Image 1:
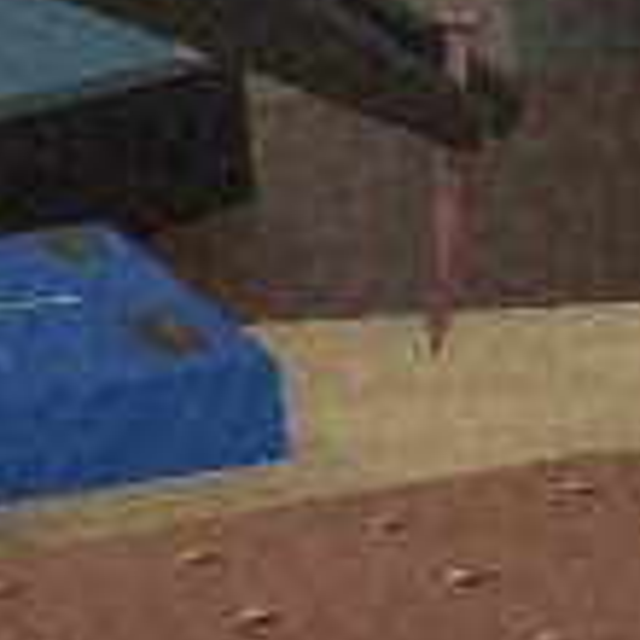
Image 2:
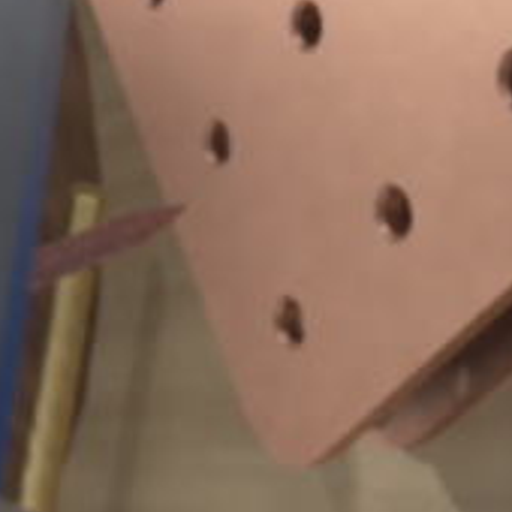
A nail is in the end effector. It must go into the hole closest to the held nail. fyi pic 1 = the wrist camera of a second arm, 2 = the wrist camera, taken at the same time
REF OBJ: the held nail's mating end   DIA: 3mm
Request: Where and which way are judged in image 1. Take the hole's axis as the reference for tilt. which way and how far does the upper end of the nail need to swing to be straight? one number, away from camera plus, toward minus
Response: -14.8°

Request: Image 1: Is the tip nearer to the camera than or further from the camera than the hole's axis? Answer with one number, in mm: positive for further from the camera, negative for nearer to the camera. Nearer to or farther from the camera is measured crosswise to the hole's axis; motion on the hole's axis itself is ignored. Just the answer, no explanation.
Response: -3.1

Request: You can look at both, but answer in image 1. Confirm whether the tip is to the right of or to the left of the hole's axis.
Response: Right

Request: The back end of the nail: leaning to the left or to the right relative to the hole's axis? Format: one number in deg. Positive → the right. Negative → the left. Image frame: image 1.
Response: 8.3

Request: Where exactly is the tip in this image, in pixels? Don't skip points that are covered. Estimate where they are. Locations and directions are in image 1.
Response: [435, 355]

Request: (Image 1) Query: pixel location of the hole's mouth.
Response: [397, 521]

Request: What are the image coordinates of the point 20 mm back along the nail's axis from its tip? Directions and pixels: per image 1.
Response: [449, 154]

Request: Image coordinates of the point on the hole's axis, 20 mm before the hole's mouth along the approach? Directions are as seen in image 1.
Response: [382, 331]

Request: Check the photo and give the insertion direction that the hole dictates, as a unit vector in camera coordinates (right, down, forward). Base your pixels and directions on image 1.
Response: [0.08, 0.97, 0.24]

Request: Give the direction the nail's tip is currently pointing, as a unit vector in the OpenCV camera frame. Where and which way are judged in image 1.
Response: [-0.07, 1.00, -0.01]

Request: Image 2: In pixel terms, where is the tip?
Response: [184, 207]

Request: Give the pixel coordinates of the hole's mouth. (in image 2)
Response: [393, 213]

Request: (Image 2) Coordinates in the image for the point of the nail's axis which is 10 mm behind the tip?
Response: [83, 250]

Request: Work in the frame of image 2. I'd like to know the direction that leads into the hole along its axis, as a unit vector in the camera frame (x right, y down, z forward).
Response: [0.89, -0.01, 0.45]

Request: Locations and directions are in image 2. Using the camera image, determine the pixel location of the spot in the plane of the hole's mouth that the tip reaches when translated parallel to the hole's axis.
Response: [352, 191]

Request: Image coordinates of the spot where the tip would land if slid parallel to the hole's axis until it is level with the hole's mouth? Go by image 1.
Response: [448, 526]

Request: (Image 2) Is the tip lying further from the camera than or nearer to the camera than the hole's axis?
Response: Further

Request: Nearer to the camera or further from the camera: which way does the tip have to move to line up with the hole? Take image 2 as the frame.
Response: Nearer
